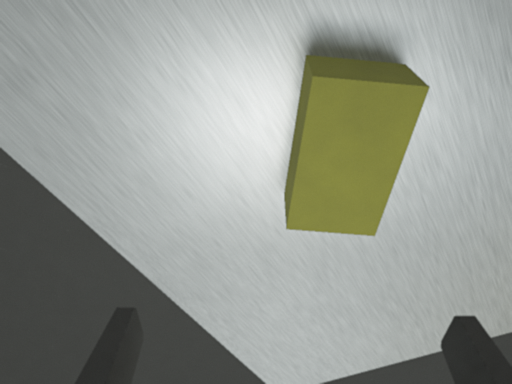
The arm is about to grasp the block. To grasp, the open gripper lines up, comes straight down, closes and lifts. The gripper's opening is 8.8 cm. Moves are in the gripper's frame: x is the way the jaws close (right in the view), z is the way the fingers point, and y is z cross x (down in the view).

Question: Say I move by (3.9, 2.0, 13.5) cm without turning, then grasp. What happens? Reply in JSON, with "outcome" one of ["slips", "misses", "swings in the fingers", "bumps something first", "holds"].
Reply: {"outcome": "holds"}

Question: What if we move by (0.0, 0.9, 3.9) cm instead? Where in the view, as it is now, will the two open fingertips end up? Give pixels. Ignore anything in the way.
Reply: (172, 248) and (399, 253)

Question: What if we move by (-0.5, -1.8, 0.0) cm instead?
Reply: (107, 279) and (447, 287)

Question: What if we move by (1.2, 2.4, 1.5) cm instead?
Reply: (195, 326) and (442, 332)

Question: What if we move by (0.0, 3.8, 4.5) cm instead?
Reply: (183, 285) and (379, 289)

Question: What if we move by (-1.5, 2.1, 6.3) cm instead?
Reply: (155, 230) and (345, 234)
